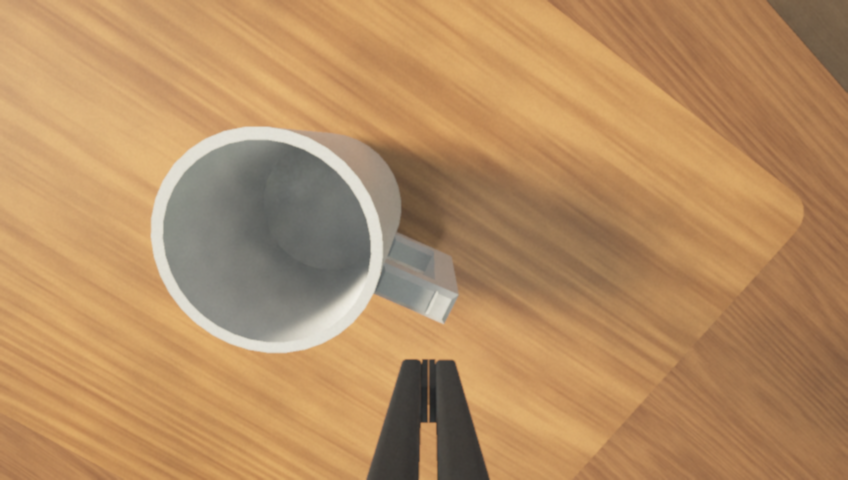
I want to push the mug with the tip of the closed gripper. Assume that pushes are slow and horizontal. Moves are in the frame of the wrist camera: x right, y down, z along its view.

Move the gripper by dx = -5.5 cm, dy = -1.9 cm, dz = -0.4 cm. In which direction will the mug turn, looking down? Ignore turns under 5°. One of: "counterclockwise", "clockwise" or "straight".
clockwise

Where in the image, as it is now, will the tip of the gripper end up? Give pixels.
[267, 323]

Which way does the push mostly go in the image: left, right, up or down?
left

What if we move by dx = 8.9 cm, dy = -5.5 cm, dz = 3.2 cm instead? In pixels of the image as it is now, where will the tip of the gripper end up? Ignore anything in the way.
[636, 222]

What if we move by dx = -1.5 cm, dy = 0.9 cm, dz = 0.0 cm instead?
[387, 402]

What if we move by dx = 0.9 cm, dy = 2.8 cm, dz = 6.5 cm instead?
[445, 390]

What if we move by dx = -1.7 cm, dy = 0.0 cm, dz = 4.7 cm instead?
[390, 343]

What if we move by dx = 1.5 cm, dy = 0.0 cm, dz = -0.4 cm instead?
[473, 379]

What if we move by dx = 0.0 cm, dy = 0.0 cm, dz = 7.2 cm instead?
[427, 331]
